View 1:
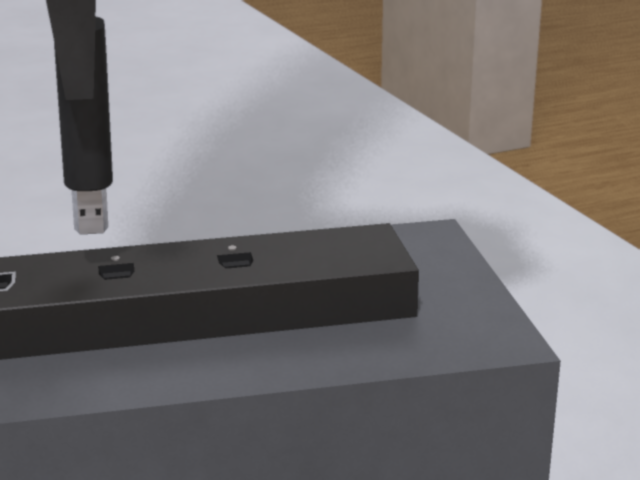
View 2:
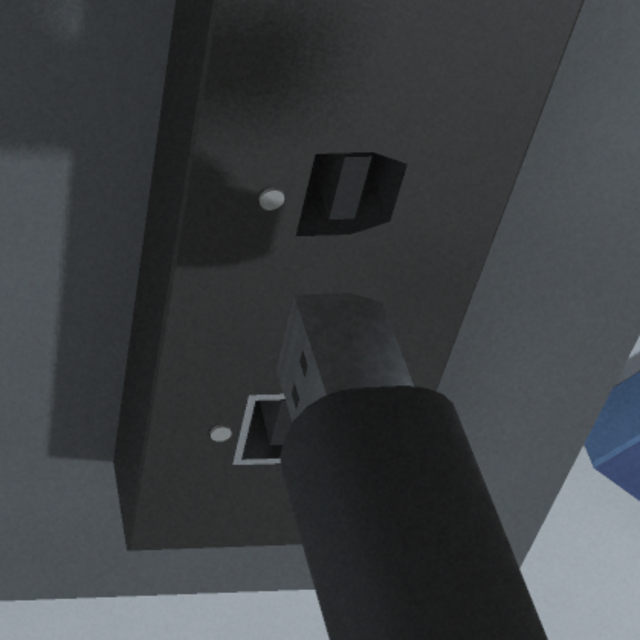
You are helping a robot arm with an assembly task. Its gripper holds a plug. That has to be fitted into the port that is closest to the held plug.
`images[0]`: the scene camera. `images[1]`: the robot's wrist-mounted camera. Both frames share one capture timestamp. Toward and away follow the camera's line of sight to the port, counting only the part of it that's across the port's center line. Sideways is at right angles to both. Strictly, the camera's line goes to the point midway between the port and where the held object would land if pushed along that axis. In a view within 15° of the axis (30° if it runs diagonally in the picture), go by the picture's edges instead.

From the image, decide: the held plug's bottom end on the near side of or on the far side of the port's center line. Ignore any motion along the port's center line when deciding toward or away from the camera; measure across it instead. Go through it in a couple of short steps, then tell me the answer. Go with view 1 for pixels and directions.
View 1: tip at (91, 227), port at (116, 271)
View 2: tip at (328, 329), port at (351, 194)
Let g be the gap along the axis, d the offset away from view 1's camera, and s the offset to the right in view 1
s ≈ -5.0 mm
In view 1 it looks 10.8 mm out along the axis: 0.9 g + 0.44 d = 10.8
In view 2 it looks -4.9 mm across the axis (right is positive): -0.9 d + 0.43 s = -4.9
Solving: g = 10.5 mm, d = 3.1 mm
Answer: Far side
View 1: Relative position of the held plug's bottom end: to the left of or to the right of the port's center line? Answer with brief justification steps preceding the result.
Tip at (91, 227), port at (116, 271)
Gap along the axis ≈ 10.5 mm
Pushed straight in, it lands at (95, 267)
Its miss has a component of 21.1 px left
Scale that way ≈ 4.26 px/mm
Offset = 21.1 / 4.26 = 5.0 mm
Answer: Left
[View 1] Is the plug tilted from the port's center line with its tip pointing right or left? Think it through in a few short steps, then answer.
Tip at (91, 227)
30 mm back along its center line: (84, 107)
If it were straight, that would be at (79, 106)
The difference has a component of 4.1 px right
At about 4.53 px/mm, that's 4.1 / 4.53 = 0.9 mm
Its rear end leans asin(0.9 / 30) = 2° that way, so its tip points left
Answer: Left
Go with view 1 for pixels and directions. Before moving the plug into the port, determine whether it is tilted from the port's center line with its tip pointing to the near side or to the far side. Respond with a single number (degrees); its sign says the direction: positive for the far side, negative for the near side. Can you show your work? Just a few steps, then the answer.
If it were straight, the plug would be seen about 66° from end-on
It's seen about 65° from end-on
Its rear end leans 66 - 65 = 1° to the near side, so its tip points to the far side
Answer: 1
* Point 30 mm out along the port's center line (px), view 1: (106, 153)
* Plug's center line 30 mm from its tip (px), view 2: (430, 626)
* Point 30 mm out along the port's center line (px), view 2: (443, 469)
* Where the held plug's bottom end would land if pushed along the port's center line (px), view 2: (303, 242)
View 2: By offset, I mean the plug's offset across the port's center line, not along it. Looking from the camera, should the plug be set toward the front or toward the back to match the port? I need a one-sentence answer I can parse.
It should be set toward the front.
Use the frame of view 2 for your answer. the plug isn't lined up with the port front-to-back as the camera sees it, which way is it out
back, away from the camera
